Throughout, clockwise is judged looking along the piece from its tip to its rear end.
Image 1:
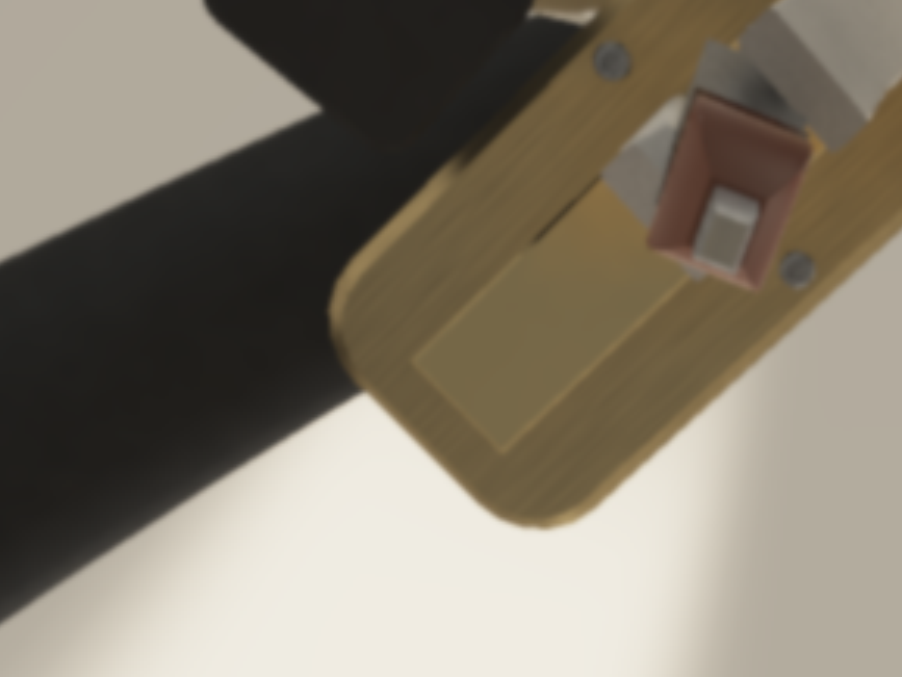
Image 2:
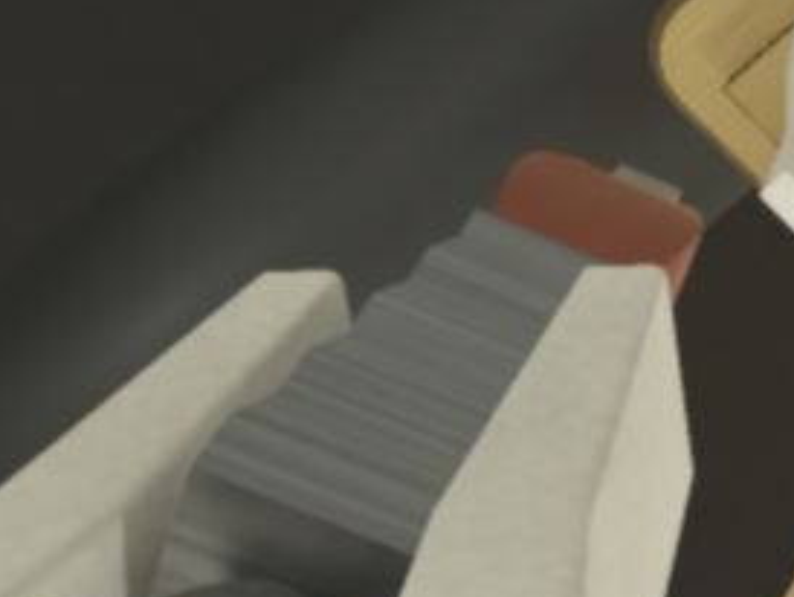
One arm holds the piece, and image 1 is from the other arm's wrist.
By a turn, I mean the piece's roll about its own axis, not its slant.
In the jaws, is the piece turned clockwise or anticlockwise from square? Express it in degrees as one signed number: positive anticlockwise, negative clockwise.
26

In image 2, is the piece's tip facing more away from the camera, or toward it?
away
